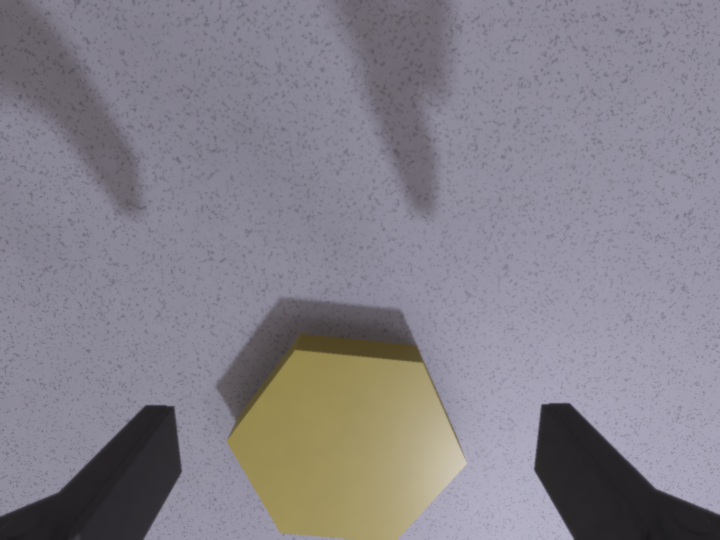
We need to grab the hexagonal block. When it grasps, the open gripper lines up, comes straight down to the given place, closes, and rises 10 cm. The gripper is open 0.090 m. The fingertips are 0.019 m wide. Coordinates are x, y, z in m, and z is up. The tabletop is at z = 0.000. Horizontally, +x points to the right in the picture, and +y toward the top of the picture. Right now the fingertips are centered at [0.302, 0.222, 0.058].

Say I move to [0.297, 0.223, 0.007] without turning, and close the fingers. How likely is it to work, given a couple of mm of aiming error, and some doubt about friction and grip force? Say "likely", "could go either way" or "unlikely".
could go either way

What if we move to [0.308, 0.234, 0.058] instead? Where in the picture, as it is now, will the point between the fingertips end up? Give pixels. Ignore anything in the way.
[382, 395]
